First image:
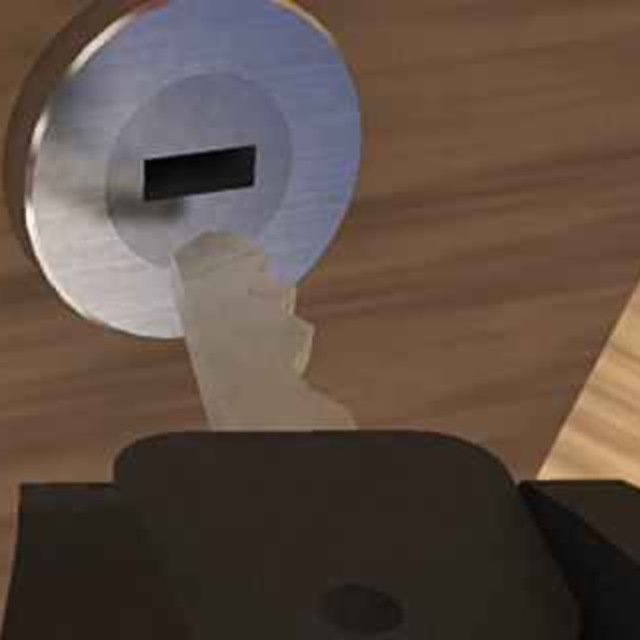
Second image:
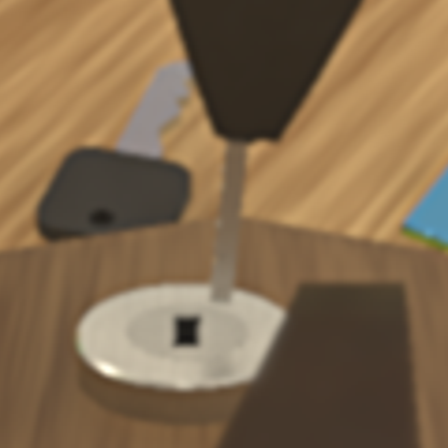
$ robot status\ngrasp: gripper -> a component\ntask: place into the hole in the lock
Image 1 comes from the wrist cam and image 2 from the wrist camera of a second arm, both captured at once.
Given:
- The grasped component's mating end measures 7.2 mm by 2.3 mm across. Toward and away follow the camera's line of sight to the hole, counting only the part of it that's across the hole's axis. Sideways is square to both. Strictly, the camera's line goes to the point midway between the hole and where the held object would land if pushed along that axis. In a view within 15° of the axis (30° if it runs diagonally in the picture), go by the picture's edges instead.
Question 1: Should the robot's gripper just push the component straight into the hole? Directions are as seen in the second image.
Not yet. Swing the component's back end 4.2° to the left and 15.1° further from the camera, pivoting on its tip. Move the component 3.6 mm to the left. Then push it straight in.
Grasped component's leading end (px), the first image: (221, 247)
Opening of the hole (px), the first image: (199, 173)
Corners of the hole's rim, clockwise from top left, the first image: (143, 159), (256, 144), (253, 186), (142, 202)
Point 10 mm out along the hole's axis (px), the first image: (264, 223)
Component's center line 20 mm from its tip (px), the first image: (274, 401)
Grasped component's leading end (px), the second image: (220, 296)
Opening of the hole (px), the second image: (186, 331)
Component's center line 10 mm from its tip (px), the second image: (228, 224)
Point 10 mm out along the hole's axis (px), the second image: (186, 246)
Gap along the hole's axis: 4.3 mm
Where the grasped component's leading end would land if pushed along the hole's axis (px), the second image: (220, 332)
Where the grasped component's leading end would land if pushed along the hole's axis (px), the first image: (195, 226)
